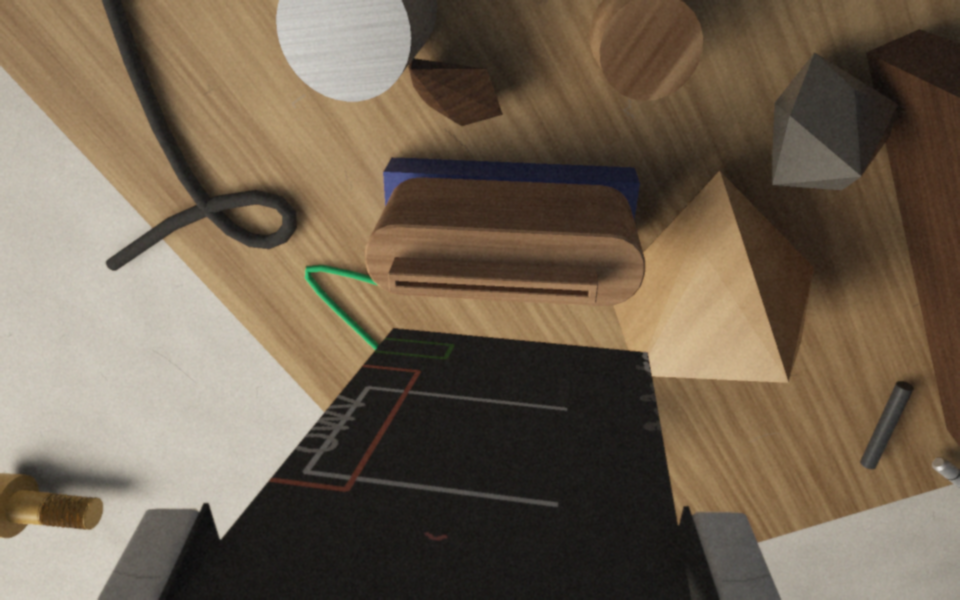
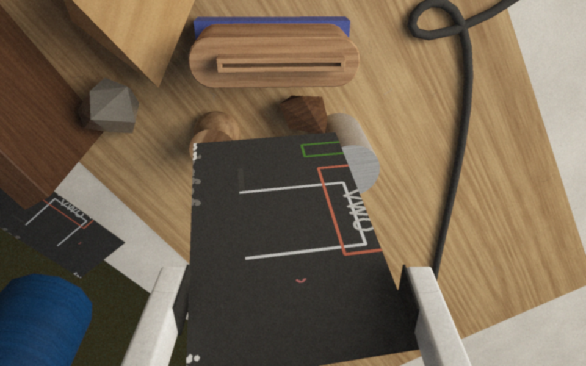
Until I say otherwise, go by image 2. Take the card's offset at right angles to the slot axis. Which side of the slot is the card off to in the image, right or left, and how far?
Left, 9 mm
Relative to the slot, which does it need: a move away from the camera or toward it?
toward
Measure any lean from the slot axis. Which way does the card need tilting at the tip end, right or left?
Right
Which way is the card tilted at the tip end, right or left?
Left
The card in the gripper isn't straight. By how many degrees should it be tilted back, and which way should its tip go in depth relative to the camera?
12.9°, tip away from the camera
